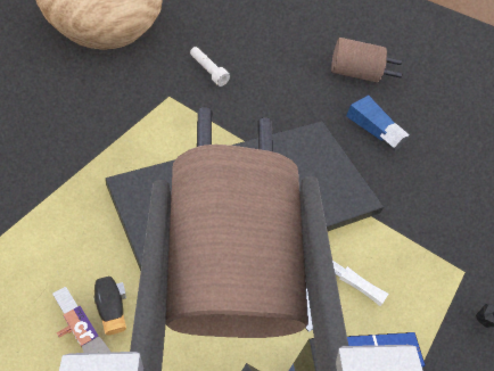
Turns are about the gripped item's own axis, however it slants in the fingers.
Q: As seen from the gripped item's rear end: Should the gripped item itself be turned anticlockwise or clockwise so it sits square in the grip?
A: Anticlockwise
